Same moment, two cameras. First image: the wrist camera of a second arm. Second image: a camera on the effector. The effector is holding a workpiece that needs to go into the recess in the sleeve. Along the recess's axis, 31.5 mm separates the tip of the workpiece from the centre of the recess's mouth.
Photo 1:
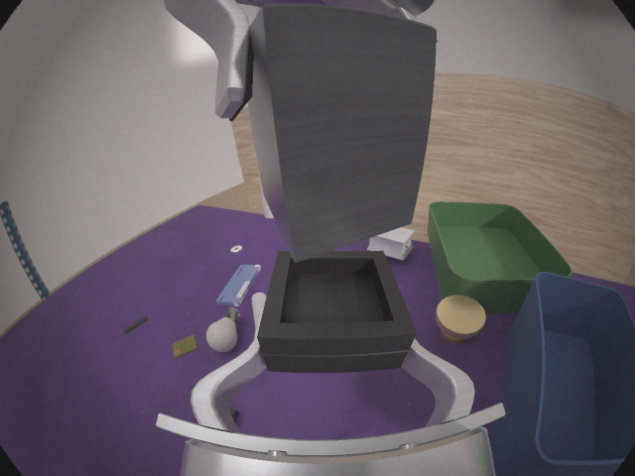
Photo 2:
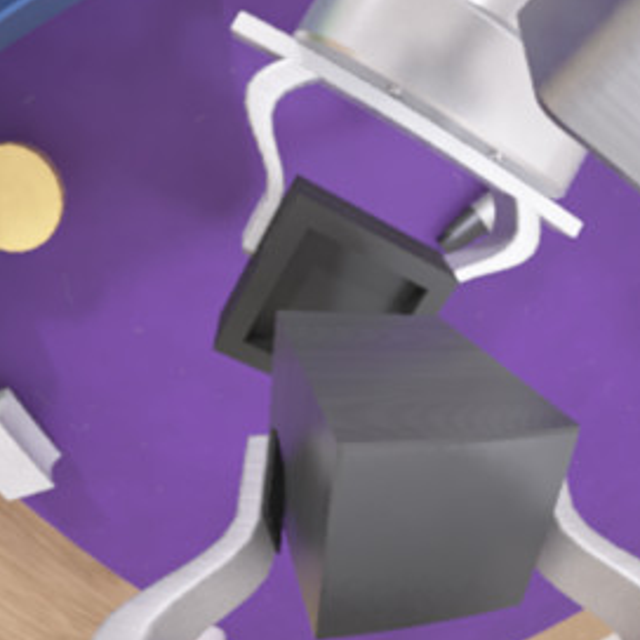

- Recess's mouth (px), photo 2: (335, 316)
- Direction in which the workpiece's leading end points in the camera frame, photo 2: [-0.29, -0.24, 0.93]

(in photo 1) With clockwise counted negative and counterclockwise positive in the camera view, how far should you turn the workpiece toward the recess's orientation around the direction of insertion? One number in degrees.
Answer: -22.2°

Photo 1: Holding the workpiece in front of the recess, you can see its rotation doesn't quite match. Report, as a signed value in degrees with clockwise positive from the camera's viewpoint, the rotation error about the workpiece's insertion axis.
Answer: -22.2 degrees

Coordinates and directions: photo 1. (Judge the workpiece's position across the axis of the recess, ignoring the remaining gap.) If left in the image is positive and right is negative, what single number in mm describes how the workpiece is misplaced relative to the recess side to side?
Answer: +2 mm

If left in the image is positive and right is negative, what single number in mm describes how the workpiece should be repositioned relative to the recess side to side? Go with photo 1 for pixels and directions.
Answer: -2 mm

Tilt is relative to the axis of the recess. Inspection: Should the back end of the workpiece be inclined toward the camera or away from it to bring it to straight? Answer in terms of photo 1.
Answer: The back end should be inclined 12.1° away from the camera.

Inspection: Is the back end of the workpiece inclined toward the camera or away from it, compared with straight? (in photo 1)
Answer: The back end is inclined 12.1° toward the camera.

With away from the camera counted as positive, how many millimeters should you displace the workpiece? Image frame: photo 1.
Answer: -2 mm
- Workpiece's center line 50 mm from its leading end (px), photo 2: (432, 518)

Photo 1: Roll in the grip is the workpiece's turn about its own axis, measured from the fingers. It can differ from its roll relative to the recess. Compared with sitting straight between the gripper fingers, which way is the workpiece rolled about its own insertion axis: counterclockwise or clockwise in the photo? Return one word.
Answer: clockwise

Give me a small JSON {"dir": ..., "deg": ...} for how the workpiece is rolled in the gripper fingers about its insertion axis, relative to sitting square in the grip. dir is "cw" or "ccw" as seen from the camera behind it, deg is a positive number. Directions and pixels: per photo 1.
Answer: {"dir": "cw", "deg": 7.4}
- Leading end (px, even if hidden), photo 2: (350, 389)
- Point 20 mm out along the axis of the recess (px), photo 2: (342, 353)
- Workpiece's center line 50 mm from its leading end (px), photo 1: (325, 48)
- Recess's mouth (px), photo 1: (334, 285)
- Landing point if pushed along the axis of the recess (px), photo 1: (328, 282)
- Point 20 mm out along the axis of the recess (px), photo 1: (336, 242)

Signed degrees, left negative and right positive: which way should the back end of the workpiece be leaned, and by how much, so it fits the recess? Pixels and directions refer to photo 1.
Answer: +1.9°
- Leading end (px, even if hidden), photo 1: (330, 209)
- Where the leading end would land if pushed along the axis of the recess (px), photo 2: (338, 325)
